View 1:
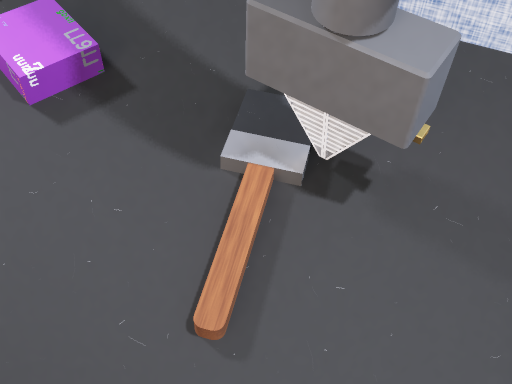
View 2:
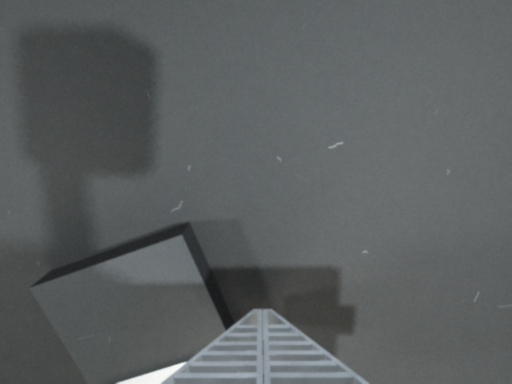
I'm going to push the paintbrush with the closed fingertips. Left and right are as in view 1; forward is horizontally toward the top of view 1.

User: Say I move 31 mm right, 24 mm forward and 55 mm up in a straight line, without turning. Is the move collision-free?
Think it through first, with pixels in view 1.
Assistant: Path of the gripper's tip: [327, 152] to [382, 68]
Height above the table: 8 mm to 63 mm
Nothing is in the way.
Answer: Yes.
